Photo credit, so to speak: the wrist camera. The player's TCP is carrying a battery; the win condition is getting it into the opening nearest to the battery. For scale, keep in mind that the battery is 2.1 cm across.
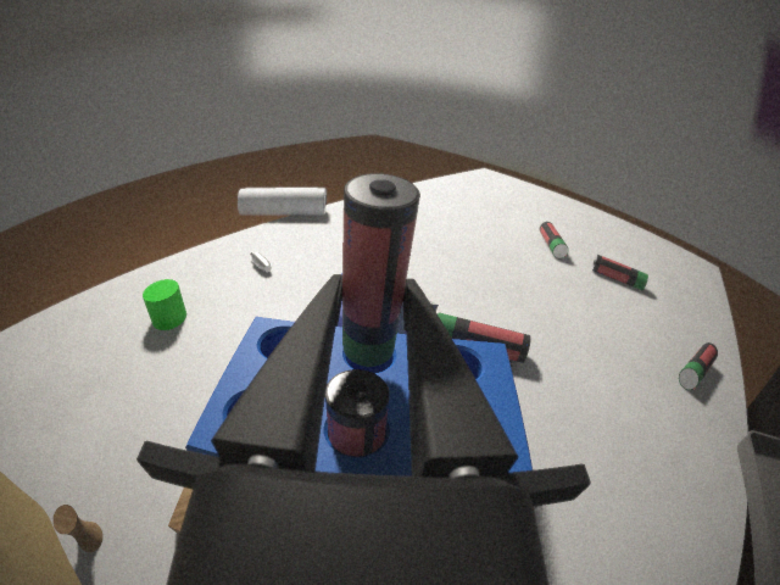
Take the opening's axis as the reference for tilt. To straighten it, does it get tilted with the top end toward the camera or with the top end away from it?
Top away
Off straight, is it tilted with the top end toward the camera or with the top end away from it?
Top toward
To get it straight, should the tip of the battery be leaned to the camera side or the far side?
Lean it 10° to the camera side.
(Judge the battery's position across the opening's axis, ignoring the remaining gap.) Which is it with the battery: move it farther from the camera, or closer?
Move it farther from the camera, 8.9 mm.
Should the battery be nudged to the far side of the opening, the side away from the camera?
Yes
